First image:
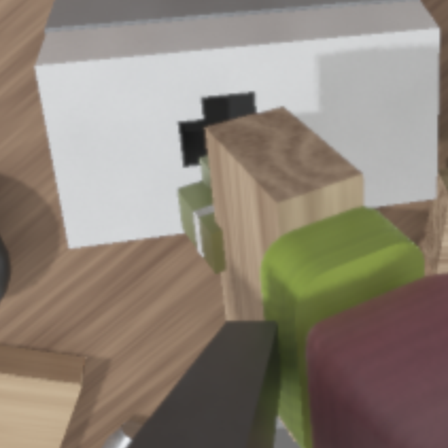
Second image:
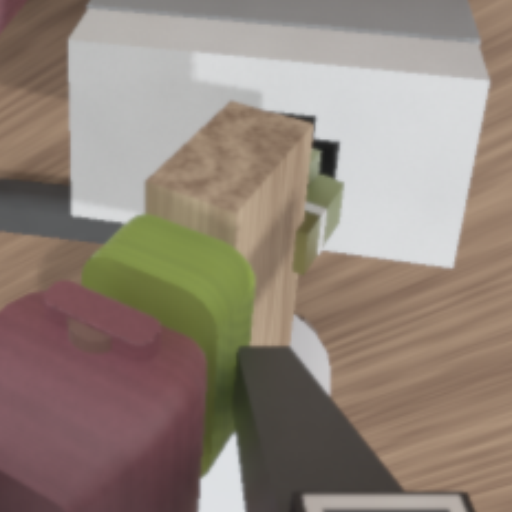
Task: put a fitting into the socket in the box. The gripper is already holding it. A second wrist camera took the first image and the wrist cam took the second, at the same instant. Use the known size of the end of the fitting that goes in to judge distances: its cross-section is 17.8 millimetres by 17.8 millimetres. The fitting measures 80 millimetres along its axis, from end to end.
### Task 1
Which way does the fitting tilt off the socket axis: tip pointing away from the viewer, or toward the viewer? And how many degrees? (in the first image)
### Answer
1° away
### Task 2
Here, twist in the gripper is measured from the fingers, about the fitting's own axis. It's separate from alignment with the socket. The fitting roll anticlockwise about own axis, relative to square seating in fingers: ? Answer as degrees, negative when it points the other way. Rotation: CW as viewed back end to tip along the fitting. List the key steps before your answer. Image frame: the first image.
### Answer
Across its tip, its midline runs from x=180, y=205 to x=265, y=178
Square in the fingers, that would run from x=179, y=205 to x=265, y=178
So it's rolled about 1° anticlockwise
Answer: +1
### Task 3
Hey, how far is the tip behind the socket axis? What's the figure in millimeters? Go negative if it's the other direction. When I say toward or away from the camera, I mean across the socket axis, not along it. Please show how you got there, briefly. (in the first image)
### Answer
The first image: tip at x=223, y=191, socket at x=232, y=139
The second image: tip at x=295, y=185, socket at x=283, y=159
Let g be the gap along the axis, d the offset away from the first image's camera, and s the offset to the right in the first image
s ≈ -2.6 mm
In the first image it looks 9.5 mm out along the axis: 0.49 g + 0.87 d + 0.01 s = 9.5
In the second image it looks 4.4 mm out along the axis: 0.52 g - 0.85 d + 0.02 s = 4.4
Solving: g = 13.8 mm, d = 3.2 mm
Answer: +3.2
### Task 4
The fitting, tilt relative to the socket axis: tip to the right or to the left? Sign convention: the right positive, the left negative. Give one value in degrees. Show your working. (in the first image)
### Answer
Tip at x=223, y=191
50 mm back along its center line: x=360, y=350
If it were straight, that would be at x=240, y=392
The difference has a component of 123.9 px to the right
At about 7.28 px/mm, that's 123.9 / 7.28 = 17.0 mm
Its back end leans asin(17.0 / 50) = 20° that way, so its tip points to the left
Answer: -20
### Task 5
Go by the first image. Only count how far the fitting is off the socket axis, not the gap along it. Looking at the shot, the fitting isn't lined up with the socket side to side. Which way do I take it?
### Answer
Right
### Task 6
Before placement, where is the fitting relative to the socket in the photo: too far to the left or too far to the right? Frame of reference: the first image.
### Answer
It's too far to the left.
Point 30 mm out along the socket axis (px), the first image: x=241, y=226
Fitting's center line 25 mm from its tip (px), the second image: x=232, y=263
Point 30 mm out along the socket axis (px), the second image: x=273, y=254
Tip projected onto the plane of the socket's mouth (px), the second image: x=298, y=146
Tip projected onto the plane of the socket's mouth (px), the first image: x=220, y=154
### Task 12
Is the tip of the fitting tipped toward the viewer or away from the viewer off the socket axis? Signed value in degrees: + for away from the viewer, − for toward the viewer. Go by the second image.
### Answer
-1
